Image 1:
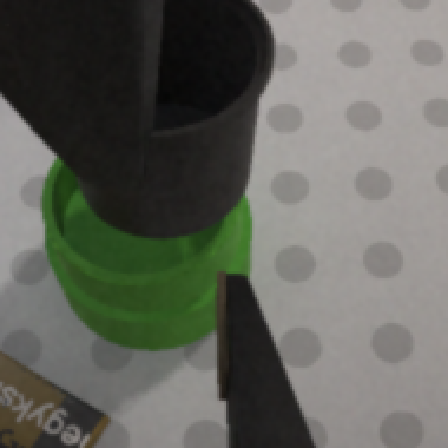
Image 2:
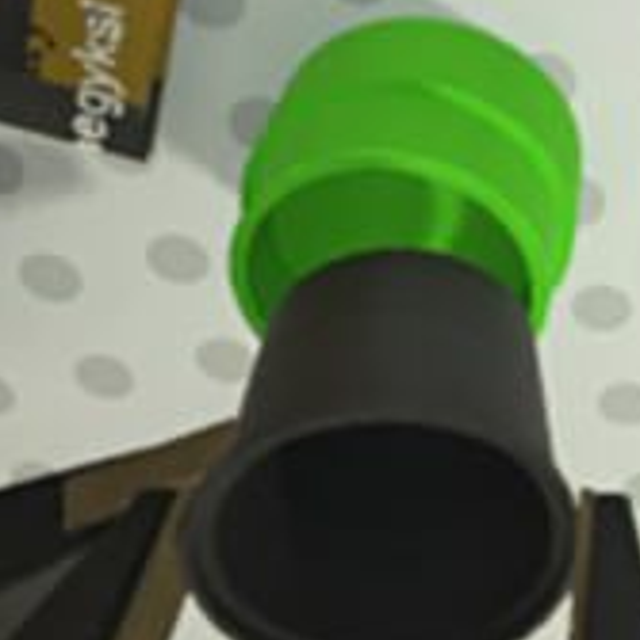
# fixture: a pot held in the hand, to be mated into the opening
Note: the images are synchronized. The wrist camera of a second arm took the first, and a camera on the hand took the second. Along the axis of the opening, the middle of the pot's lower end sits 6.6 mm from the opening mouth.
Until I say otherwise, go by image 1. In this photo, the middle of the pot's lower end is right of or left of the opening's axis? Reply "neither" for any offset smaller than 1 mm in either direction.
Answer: right
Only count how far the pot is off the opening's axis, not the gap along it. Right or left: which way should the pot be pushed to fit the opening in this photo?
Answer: It should be pushed to the left.
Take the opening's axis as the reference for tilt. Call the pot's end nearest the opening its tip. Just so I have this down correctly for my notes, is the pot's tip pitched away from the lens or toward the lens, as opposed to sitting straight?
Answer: Toward
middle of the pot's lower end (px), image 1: (164, 167)
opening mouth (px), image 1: (140, 192)
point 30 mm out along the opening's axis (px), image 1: (119, 91)
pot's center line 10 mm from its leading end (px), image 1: (160, 129)
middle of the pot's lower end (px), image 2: (401, 357)
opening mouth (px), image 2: (390, 287)
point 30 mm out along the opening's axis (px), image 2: (332, 483)
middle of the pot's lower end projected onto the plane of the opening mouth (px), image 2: (411, 319)
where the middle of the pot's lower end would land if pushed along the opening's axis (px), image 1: (167, 186)
